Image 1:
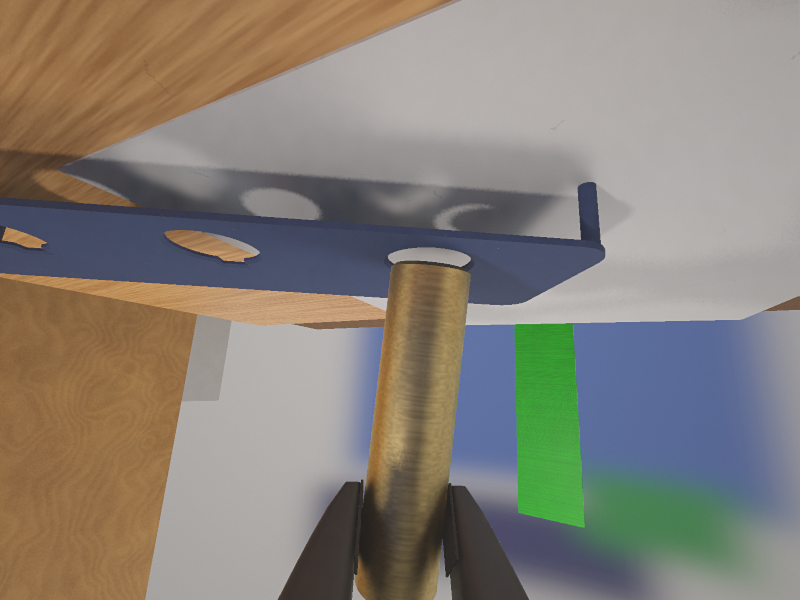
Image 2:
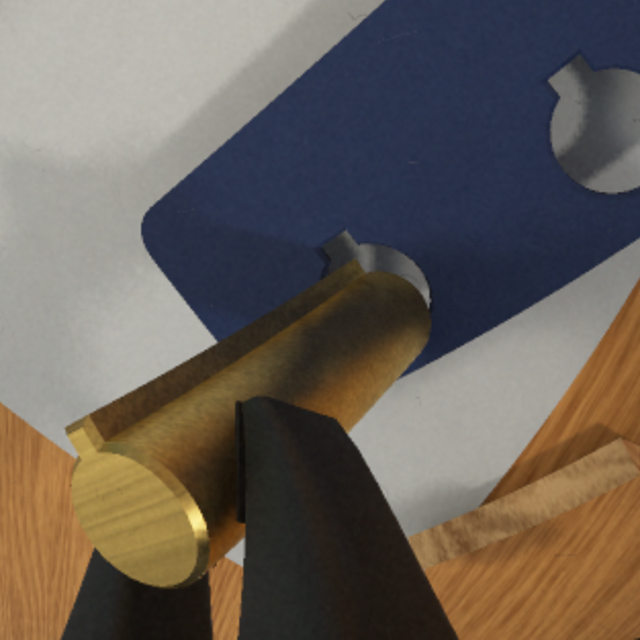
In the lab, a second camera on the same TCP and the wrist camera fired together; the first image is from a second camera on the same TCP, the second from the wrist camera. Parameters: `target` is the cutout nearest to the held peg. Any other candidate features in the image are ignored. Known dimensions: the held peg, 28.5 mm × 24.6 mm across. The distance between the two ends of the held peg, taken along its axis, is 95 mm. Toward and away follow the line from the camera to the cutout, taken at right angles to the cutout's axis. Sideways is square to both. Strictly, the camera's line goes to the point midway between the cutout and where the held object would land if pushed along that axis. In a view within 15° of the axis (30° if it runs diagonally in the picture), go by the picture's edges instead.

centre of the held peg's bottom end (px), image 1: (431, 267)
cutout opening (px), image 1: (428, 264)
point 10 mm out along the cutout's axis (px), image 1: (427, 293)
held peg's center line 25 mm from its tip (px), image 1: (422, 348)
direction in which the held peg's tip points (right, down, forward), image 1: [0.12, -0.99, 0.05]
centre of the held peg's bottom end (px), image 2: (384, 318)
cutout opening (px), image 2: (374, 295)
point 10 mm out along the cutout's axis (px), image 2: (361, 315)
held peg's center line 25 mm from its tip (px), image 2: (342, 355)
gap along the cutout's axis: 2.9 mm
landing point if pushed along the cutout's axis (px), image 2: (387, 312)
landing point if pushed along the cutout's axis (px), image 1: (431, 258)
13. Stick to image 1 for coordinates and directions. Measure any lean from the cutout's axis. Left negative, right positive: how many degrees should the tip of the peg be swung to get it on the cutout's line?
-4°
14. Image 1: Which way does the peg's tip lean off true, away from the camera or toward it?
Toward
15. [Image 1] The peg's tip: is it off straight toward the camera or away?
Toward, by 10°.
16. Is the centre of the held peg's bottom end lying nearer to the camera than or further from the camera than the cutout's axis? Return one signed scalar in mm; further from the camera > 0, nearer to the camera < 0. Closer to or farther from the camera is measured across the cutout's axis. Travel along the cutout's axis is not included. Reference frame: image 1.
-5.2
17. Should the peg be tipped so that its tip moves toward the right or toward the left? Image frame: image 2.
Its tip should move toward the left.
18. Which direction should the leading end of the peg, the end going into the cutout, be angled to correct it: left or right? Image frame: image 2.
left
